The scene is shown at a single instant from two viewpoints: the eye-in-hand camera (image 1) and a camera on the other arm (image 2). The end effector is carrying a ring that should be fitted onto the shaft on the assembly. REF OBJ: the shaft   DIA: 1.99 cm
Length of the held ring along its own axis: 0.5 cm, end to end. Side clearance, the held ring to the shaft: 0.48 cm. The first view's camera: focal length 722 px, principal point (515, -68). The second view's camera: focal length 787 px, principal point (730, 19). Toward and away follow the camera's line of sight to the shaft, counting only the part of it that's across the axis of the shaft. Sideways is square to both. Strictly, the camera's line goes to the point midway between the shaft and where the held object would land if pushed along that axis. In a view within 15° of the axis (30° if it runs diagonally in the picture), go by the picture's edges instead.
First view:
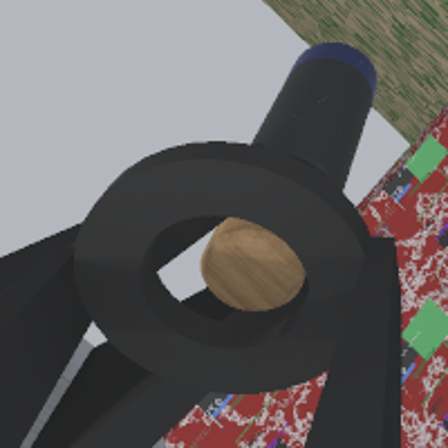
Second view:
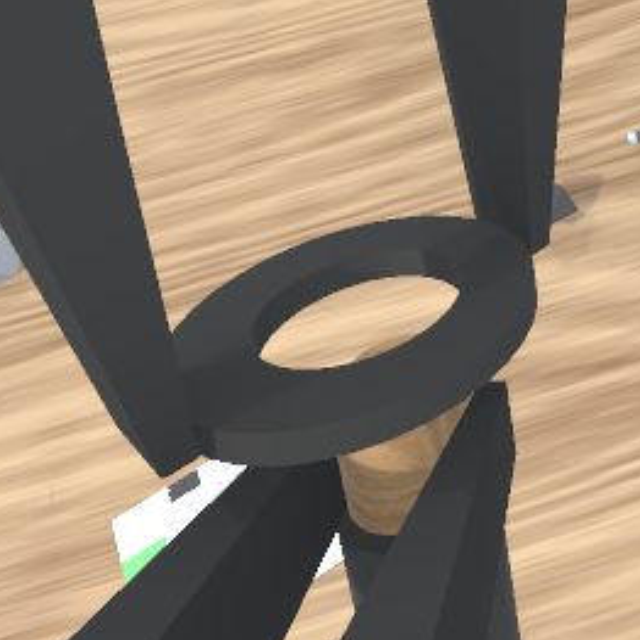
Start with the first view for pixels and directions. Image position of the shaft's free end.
(248, 279)

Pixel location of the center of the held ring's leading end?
(235, 261)

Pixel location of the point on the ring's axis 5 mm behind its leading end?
(225, 283)

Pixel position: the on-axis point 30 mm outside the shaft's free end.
(181, 435)

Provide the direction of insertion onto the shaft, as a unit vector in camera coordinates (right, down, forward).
[-0.01, -0.34, 0.94]

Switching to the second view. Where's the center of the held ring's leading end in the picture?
(366, 331)

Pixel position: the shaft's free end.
(397, 368)

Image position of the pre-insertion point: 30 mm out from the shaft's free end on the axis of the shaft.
(365, 189)

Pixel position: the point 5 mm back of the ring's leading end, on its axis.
(360, 303)

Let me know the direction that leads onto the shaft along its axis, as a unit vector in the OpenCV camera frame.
[0.03, 0.96, 0.28]

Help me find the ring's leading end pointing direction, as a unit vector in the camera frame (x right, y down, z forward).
[0.05, 0.96, 0.27]

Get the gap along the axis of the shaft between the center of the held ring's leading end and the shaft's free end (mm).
3.4 mm

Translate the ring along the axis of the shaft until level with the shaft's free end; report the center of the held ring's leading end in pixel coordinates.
(369, 349)

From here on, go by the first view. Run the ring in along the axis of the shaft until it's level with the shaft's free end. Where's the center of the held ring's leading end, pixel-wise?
(241, 248)

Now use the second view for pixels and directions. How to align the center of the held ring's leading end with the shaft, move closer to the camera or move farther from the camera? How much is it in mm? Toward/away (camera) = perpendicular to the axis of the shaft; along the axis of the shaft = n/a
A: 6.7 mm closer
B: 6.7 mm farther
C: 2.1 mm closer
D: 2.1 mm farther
A

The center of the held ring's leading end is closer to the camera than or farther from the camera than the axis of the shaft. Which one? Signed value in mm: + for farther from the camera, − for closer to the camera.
6.7

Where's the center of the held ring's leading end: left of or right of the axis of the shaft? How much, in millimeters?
left, 3.2 mm

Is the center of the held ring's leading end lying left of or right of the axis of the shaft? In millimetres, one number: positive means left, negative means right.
3.2

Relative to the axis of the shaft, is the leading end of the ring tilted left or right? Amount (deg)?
right, 0.6°

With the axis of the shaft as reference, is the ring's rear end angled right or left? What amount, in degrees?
left, 0.6°
